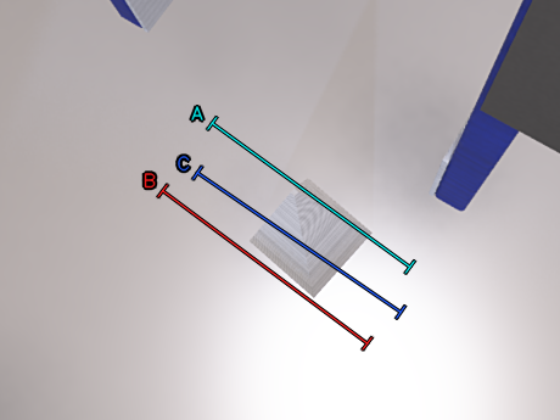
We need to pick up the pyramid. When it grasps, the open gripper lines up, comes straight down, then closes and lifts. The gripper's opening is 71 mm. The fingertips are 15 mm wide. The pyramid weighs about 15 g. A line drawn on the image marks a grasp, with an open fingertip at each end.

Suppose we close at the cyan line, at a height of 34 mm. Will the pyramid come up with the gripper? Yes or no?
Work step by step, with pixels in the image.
Open fingertips: (212, 123) and (409, 266)
Way in: clear.
The fingers overlap it by 21 mm from their tips.
Width at the pads: 11 mm
Once gripped, the pads press on it about 15° from head-on.
Weight: about 15 g
Center of mass: (307, 227), 2 mm horizontally from the middle of where it's gripped
The pads can hold that.
Answer: Yes
